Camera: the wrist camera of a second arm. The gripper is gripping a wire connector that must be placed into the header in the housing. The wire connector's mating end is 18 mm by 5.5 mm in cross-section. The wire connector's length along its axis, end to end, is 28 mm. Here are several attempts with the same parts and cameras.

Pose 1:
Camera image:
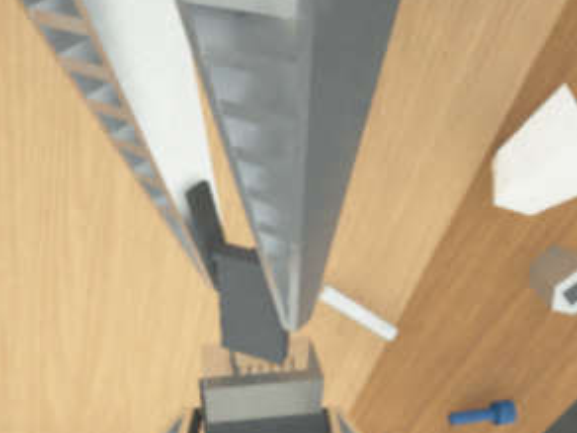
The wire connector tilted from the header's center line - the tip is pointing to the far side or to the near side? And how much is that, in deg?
1 deg to the far side
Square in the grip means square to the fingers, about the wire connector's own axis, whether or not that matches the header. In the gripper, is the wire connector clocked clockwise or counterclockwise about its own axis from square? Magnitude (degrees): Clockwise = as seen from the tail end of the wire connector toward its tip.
18 deg counterclockwise
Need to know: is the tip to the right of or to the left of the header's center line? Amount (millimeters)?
2 mm left
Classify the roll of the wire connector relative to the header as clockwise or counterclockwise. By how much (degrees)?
33 deg clockwise
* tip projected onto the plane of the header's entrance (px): (254, 361)
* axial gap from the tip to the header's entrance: 4 mm

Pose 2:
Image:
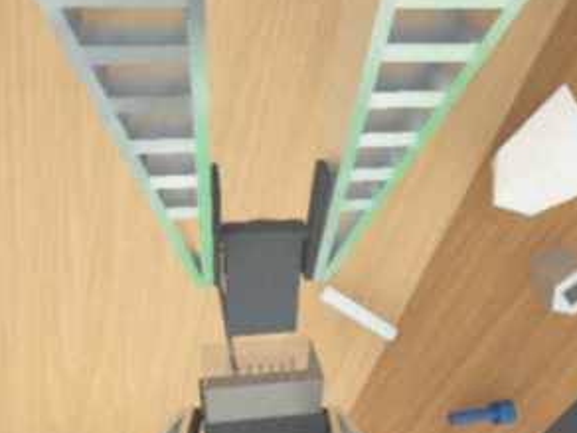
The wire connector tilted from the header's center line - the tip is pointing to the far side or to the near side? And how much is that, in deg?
0 deg
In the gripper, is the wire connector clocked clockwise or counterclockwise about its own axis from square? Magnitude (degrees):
0 deg
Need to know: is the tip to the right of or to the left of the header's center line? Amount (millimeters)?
0 mm
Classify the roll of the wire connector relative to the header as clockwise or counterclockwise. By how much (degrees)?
0 deg
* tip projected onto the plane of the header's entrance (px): (260, 361)
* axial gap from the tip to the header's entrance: 11 mm

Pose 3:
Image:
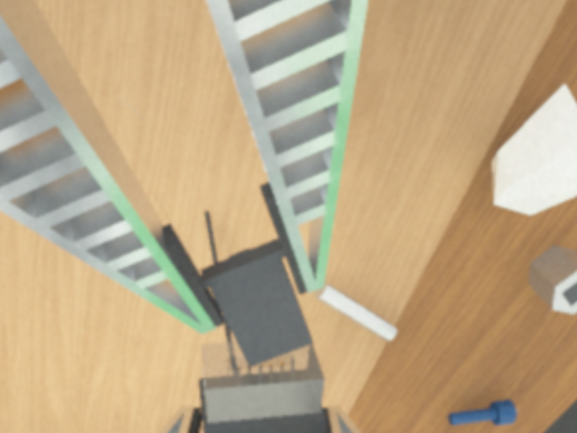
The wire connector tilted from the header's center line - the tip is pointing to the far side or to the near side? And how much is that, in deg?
2 deg to the far side
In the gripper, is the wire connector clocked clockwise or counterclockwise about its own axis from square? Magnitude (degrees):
0 deg
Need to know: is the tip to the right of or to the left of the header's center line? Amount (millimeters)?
5 mm right
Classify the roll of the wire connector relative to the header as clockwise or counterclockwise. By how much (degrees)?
0 deg
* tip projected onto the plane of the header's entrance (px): (279, 366)
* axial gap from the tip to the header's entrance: 6 mm

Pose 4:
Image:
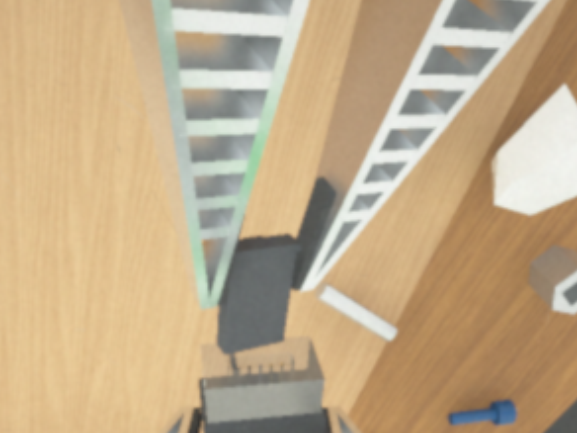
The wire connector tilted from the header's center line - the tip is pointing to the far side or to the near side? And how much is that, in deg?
4 deg to the near side
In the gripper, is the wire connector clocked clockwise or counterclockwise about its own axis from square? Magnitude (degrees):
0 deg
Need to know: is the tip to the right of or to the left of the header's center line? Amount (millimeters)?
3 mm left
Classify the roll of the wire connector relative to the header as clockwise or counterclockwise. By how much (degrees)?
20 deg counterclockwise
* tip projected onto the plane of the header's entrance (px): (250, 359)
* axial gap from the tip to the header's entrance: 6 mm

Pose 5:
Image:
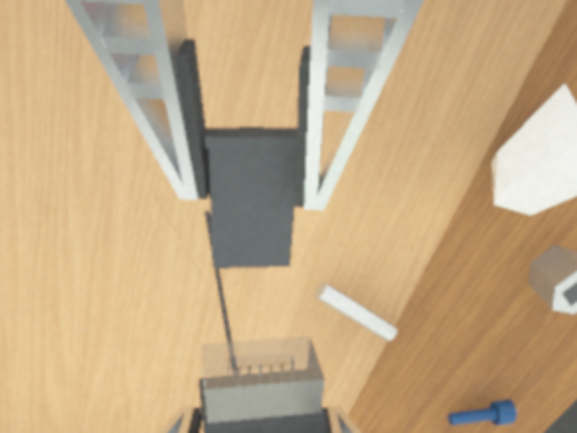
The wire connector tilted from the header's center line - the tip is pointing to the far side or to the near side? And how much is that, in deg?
1 deg to the near side
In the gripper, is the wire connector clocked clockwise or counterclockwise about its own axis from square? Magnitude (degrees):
15 deg counterclockwise
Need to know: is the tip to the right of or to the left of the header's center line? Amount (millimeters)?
3 mm left
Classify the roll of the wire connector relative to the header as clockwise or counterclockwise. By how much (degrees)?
1 deg clockwise
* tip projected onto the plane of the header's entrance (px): (251, 363)
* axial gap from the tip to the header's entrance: 30 mm

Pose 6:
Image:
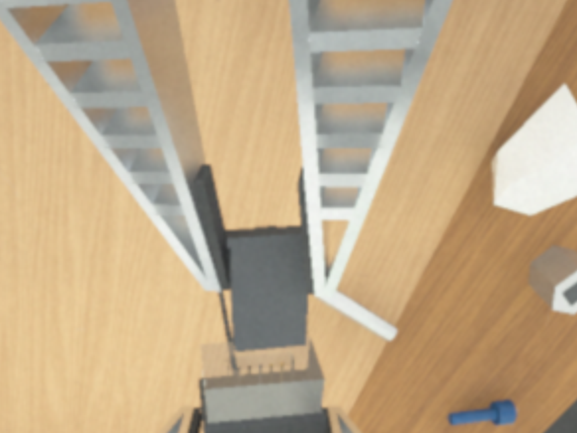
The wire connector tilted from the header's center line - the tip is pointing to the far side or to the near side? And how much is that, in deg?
8 deg to the near side
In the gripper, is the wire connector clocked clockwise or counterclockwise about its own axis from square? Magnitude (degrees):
23 deg counterclockwise
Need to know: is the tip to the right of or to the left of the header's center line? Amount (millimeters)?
2 mm right
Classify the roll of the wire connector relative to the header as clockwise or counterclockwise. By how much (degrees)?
2 deg counterclockwise
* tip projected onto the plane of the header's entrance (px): (268, 377)
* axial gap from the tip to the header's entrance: 11 mm

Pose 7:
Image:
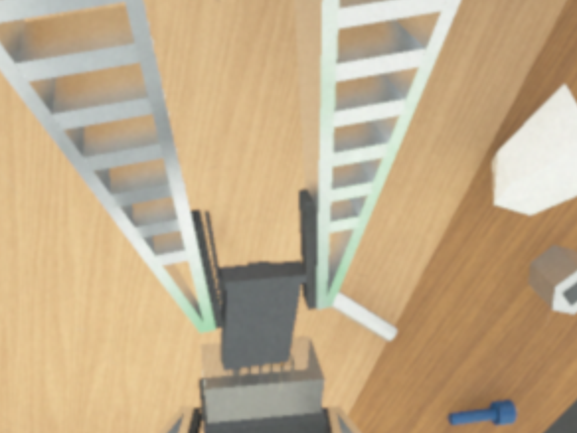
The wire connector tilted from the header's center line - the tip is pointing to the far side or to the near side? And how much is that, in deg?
4 deg to the far side
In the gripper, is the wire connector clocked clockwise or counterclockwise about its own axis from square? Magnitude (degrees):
4 deg counterclockwise
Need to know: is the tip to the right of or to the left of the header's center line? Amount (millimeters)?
2 mm left
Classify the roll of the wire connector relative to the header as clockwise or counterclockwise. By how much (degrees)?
7 deg counterclockwise
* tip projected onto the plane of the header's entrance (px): (254, 366)
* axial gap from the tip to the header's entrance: 2 mm
